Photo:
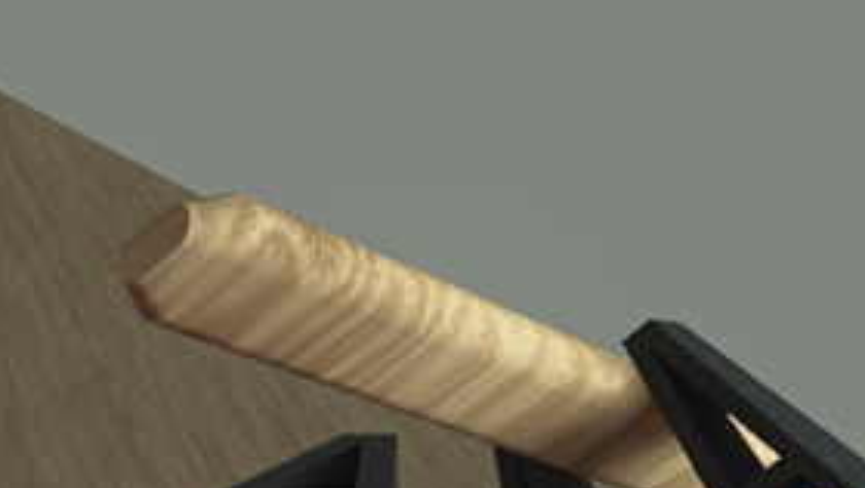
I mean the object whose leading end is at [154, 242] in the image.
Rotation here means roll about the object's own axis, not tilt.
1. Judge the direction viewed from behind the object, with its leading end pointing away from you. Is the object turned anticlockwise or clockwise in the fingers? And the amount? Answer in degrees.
5° anticlockwise

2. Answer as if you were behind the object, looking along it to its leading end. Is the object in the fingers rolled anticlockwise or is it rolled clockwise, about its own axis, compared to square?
anticlockwise

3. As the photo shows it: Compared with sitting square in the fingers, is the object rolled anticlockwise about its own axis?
no
